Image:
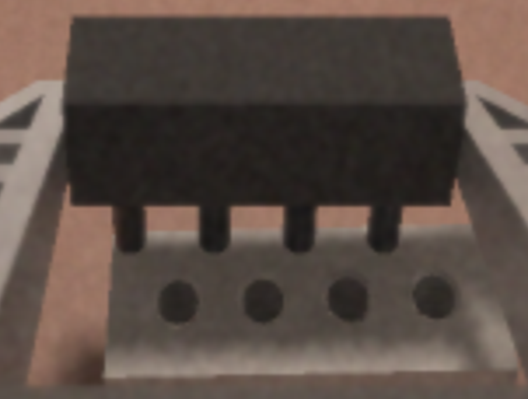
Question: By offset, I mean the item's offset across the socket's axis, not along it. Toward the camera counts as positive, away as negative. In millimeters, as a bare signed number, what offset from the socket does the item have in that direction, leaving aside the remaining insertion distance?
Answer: -4
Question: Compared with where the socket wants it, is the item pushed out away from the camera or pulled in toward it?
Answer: Pushed out
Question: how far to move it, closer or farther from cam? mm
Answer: closer, 4 mm
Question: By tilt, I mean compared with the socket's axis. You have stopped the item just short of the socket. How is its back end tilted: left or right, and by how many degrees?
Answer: Right, 2°
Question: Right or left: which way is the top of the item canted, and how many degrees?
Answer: Right, 2 degrees
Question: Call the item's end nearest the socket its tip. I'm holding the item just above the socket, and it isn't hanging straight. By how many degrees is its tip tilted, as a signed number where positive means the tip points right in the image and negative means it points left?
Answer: -2°
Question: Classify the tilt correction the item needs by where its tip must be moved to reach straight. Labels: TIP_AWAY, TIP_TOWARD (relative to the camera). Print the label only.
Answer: TIP_AWAY
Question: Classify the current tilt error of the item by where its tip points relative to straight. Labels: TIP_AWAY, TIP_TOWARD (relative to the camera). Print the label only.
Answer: TIP_TOWARD
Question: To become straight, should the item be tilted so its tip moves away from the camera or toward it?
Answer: It should be tilted so its tip moves away from the camera.
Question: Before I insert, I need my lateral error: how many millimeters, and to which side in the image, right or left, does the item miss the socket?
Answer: 5 mm, left
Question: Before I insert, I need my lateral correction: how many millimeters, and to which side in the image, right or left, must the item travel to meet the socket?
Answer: 5 mm, right
